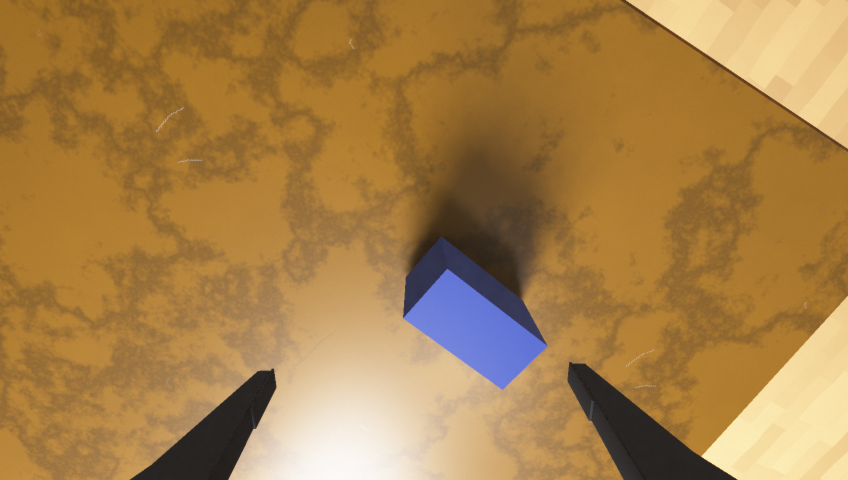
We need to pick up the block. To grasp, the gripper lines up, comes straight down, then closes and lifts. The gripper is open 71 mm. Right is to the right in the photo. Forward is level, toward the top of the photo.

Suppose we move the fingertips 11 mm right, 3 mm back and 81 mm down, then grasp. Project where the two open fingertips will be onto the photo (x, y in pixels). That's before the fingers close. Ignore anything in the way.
[363, 267] and [528, 264]

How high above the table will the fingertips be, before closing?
36 mm

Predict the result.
It slips out as the fingers close.
